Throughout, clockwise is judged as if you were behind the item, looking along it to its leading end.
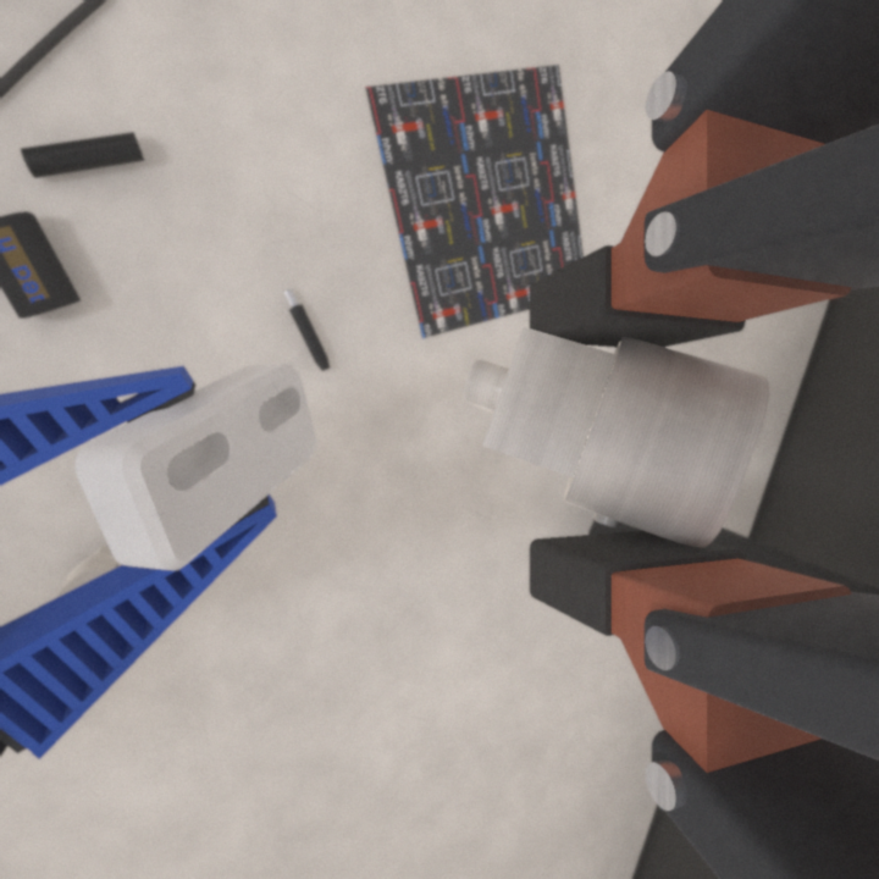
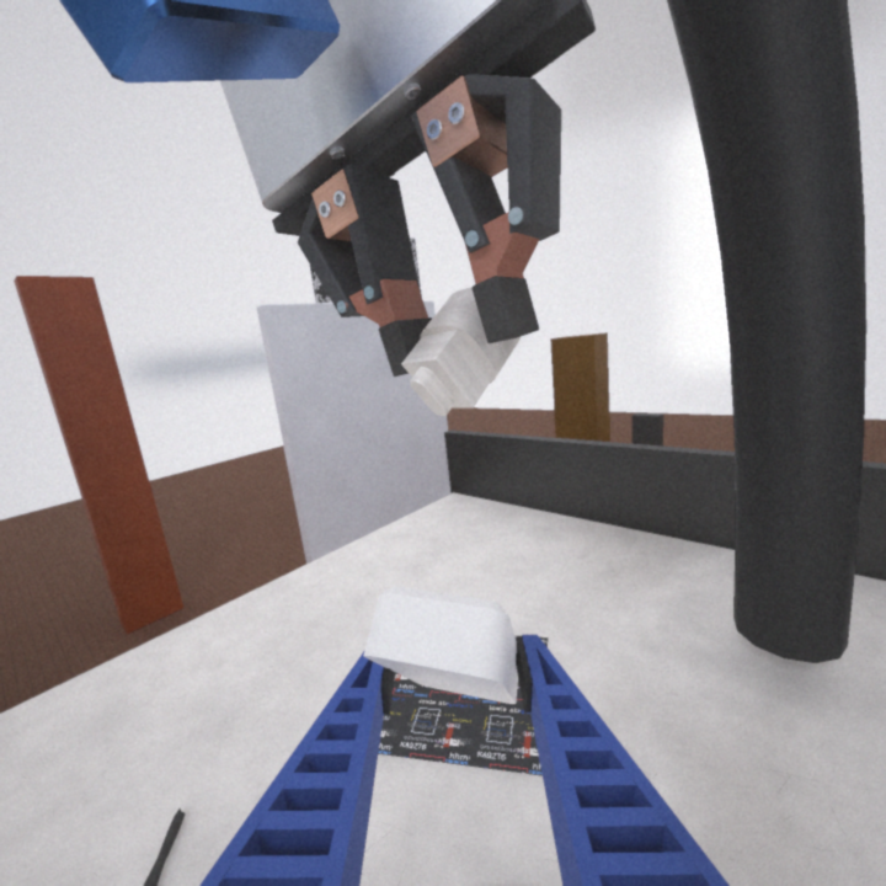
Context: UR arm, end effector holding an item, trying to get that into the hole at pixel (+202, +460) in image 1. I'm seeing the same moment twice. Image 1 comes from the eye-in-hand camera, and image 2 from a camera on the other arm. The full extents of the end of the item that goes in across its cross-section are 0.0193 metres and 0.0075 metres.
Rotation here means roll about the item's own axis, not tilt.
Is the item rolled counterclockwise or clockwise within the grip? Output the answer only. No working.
Clockwise
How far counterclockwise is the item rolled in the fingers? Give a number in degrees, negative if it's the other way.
-2
